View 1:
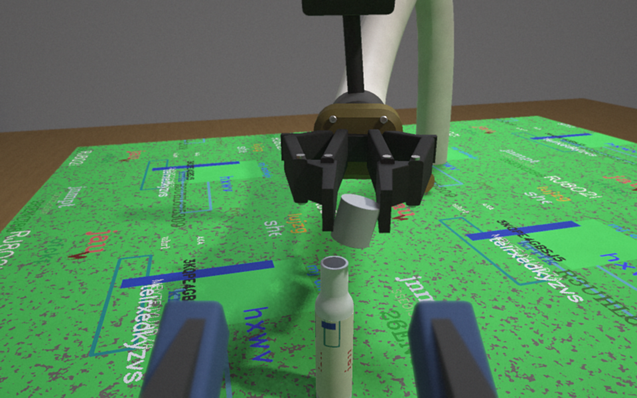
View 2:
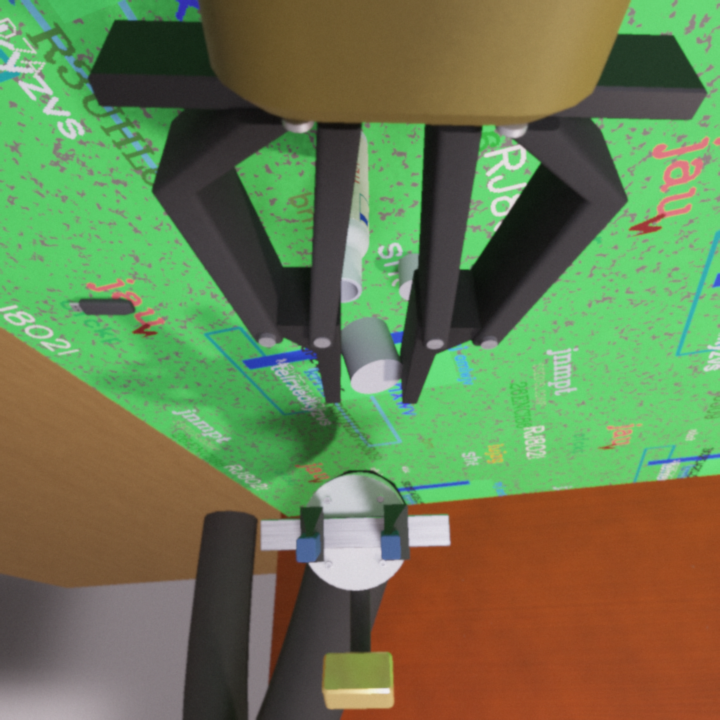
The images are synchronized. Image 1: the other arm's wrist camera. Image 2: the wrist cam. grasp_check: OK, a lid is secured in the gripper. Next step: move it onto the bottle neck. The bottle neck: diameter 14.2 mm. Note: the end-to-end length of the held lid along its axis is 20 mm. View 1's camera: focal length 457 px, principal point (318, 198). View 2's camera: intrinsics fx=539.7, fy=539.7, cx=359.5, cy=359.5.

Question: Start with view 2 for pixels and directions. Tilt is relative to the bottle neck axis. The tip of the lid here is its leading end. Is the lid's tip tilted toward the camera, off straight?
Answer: No.
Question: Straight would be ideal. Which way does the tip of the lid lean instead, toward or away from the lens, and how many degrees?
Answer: Away from the lens, 5°
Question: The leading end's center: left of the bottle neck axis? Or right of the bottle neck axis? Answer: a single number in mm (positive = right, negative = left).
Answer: 7
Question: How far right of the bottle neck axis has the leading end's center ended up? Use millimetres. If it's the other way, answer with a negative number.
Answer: 7
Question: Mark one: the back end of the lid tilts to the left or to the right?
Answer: right
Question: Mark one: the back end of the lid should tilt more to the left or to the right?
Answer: left
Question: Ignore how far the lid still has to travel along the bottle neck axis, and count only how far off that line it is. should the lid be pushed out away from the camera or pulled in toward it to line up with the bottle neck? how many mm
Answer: pulled in toward the camera, 6 mm
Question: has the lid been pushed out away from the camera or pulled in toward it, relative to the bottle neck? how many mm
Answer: pushed out away from the camera, 6 mm
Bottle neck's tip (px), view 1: (334, 262)
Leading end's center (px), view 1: (349, 239)
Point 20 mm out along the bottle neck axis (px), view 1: (334, 226)
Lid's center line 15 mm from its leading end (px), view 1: (358, 211)
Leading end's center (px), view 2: (362, 334)
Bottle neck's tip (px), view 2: (342, 291)
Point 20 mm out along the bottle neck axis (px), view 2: (342, 335)
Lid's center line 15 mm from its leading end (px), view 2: (374, 366)
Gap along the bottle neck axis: 16 mm
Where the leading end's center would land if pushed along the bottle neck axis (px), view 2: (362, 300)
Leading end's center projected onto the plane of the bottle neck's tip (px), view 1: (349, 268)
